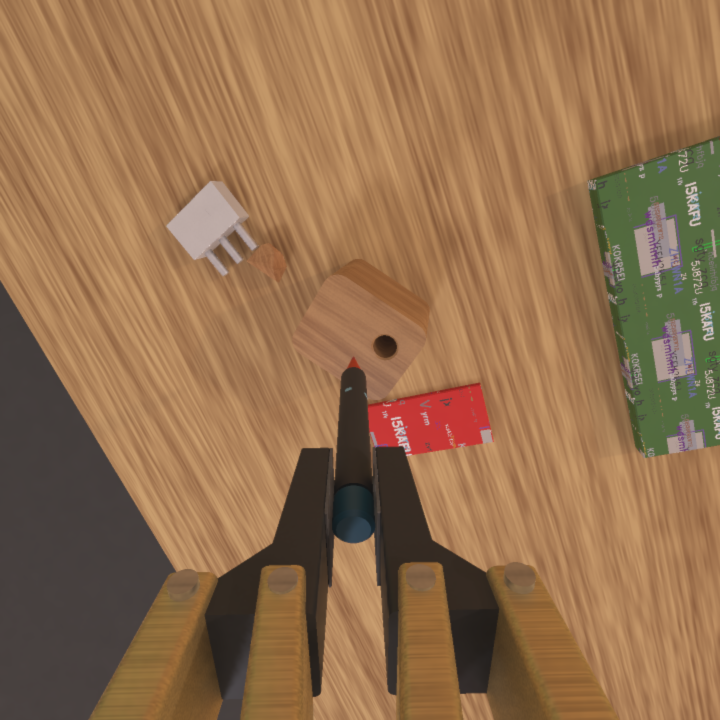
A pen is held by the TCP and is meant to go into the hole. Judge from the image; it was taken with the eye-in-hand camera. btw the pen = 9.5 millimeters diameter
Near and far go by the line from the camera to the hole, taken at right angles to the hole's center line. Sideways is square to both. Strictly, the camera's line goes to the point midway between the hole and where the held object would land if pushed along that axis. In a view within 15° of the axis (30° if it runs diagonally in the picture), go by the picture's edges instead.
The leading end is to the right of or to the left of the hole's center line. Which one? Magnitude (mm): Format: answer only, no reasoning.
10.4 mm left

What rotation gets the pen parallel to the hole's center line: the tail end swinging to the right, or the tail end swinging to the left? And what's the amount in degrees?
11 deg left

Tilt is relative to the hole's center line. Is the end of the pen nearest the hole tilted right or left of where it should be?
left

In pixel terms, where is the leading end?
(353, 357)

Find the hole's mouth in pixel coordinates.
(384, 347)

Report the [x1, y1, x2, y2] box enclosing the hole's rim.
[372, 335, 396, 358]

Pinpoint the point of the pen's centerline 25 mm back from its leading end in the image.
(353, 383)

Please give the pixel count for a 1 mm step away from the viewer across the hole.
2.0

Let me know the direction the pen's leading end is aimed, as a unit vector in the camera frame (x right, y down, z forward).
[-0.01, -0.38, 0.92]

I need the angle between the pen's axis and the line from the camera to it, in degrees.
22

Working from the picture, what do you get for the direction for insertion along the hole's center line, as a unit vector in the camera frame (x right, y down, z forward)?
[0.18, -0.35, 0.92]

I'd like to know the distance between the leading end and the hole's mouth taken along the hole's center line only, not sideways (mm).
21.4

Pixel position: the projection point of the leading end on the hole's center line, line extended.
(378, 363)

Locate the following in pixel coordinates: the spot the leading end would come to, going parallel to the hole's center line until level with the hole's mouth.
(362, 341)
